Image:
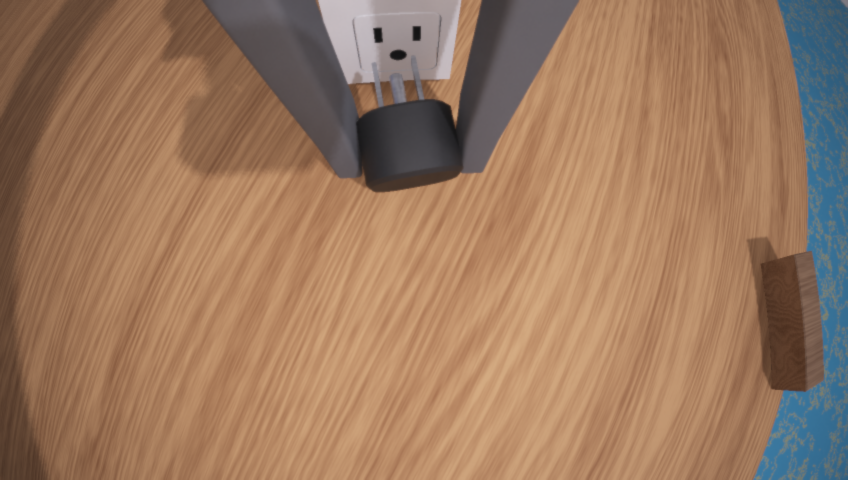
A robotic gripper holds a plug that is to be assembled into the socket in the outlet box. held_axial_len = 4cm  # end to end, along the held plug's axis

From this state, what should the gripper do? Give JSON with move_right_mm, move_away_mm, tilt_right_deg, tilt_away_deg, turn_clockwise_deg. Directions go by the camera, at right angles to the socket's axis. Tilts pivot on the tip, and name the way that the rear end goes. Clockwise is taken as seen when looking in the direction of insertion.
{"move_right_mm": 1.4, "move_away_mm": -3.7, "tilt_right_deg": -8, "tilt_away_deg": -14, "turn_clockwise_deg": 2}

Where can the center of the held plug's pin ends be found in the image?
(394, 68)

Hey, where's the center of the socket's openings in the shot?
(397, 44)

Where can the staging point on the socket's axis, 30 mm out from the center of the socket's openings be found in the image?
(400, 116)

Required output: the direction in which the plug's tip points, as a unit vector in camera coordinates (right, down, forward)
[-0.18, -0.98, -0.02]

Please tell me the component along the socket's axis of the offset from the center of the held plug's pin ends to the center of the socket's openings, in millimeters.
8.0 mm

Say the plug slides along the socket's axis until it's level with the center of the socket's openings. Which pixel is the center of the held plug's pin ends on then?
(393, 51)
